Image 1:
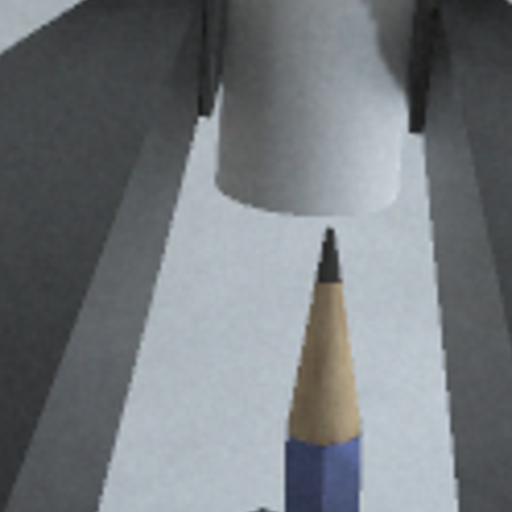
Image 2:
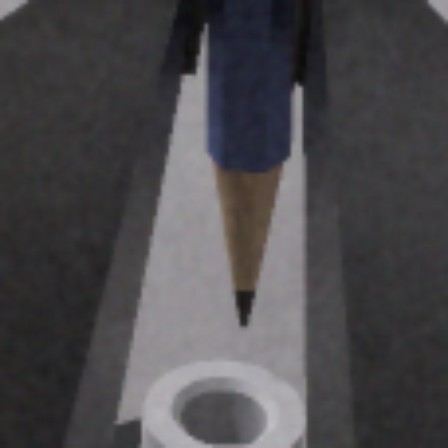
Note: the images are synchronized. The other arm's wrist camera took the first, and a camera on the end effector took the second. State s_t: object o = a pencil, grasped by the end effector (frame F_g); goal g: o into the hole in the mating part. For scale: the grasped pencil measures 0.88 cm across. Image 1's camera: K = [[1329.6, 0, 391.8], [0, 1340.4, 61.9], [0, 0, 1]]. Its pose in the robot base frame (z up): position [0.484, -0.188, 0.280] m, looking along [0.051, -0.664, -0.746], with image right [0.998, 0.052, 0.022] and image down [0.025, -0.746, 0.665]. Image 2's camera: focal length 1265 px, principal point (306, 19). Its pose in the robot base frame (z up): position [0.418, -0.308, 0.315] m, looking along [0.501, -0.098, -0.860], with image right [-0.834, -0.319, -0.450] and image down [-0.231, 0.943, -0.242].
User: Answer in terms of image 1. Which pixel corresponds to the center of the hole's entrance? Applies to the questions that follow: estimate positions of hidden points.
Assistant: (306, 186)
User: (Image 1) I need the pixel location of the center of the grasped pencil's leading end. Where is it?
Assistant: (330, 228)
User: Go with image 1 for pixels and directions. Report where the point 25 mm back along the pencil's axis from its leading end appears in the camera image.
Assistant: (322, 466)
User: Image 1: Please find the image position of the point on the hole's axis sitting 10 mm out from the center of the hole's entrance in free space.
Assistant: (298, 287)
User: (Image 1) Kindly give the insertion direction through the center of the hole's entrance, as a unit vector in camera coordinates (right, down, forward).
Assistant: [0.09, -0.97, -0.21]
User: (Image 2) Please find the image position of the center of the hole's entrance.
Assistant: (225, 410)
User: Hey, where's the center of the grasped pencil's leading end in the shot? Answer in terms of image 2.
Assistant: (244, 325)
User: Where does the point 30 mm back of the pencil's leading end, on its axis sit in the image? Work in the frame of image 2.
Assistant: (250, 71)
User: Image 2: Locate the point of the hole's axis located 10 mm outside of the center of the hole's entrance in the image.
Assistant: (233, 330)
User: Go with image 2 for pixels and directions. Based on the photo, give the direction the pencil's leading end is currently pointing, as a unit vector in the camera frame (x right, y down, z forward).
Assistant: [-0.04, 0.93, 0.37]
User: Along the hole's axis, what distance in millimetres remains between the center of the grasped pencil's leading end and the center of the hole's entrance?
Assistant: 6 mm
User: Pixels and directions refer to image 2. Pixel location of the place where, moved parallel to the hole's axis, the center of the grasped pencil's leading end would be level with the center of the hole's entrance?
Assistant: (239, 372)
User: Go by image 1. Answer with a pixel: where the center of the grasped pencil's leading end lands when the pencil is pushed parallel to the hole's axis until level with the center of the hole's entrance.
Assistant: (335, 168)
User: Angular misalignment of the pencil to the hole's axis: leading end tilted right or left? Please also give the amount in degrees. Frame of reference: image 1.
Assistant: Left, 2.8 degrees
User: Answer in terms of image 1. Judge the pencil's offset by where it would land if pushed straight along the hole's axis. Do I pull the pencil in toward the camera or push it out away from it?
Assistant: Pull it in toward the camera, 6 mm.
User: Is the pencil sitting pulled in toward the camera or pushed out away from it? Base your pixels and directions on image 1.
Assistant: Pushed out away from the camera, 6 mm.
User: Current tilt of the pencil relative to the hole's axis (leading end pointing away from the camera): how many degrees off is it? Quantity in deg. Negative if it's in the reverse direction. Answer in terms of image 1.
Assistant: +2.7
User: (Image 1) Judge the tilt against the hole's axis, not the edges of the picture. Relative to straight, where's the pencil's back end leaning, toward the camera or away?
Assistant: It's leaning toward the camera.
